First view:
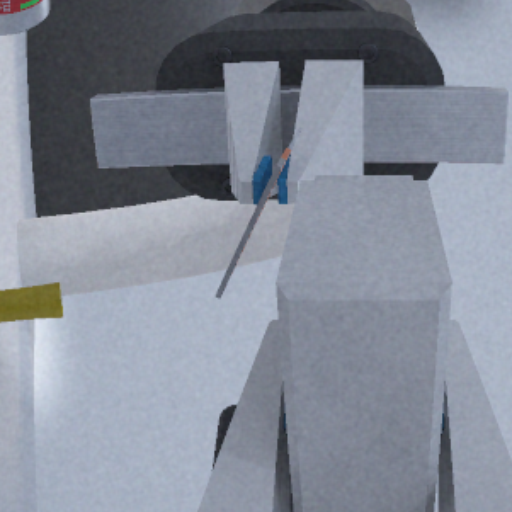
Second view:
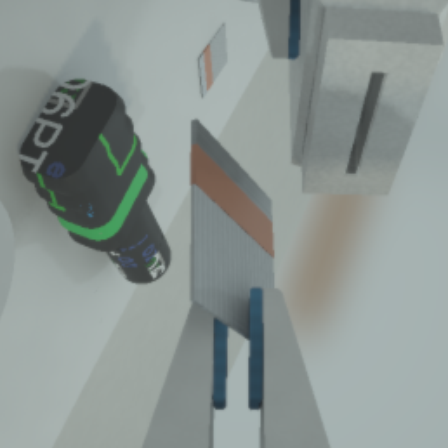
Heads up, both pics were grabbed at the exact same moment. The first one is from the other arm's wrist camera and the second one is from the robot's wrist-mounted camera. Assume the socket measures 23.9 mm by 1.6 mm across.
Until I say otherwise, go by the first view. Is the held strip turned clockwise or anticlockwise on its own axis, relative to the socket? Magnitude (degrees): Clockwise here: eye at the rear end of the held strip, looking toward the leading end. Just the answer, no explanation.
anticlockwise, 27°
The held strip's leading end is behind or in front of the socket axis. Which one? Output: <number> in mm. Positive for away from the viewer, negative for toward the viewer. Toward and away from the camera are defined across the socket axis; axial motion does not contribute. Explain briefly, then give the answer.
The first view: leading end at (246, 234), socket at (364, 289)
The second view: leading end at (234, 163), socket at (363, 129)
Let g be the gap along the axis, d the offset away from the first view's camera, and s the offset to the right in the first view
s ≈ -18.4 mm
In the first view it looks 7.9 mm out along the axis: 0.47 g - 0.87 d - 0.16 s = 7.9
In the second view it looks 3.2 mm out along the axis: 0.83 g - 0.56 d + 0.01 s = 3.2
Solving: g = 0.4 mm, d = -5.5 mm
Final answer: -5.5
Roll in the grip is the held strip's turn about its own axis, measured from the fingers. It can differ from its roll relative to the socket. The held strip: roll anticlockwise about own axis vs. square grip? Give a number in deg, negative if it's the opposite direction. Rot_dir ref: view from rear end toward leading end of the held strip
27
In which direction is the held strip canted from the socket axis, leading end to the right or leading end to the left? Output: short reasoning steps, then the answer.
Leading end at (246, 234)
20 mm back along its center line: (268, 193)
If it were straight, that would be at (264, 187)
The difference has a component of 5.4 px to the right
At about 5.82 px/mm, that's 5.4 / 5.82 = 0.9 mm
Its rear end leans asin(0.9 / 20) = 3° that way, so its leading end points to the left
Final answer: left
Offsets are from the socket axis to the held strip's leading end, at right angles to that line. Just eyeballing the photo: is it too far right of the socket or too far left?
It's too far left.
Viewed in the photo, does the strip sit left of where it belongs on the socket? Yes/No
Yes
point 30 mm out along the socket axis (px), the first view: (364, 213)
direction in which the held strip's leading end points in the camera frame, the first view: [-0.04, 0.43, -0.90]
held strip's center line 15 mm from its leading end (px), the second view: (236, 258)
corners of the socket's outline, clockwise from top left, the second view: (371, 73), (385, 74), (356, 175), (345, 174)
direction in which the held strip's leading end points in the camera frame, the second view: [-0.03, -0.90, 0.44]
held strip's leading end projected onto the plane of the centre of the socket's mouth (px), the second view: (234, 160)
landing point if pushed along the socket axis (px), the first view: (246, 236)
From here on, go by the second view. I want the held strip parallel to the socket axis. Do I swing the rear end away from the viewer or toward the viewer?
away
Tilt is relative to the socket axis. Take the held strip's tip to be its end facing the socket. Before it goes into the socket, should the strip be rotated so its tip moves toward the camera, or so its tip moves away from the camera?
It should be rotated so its tip moves toward the camera.
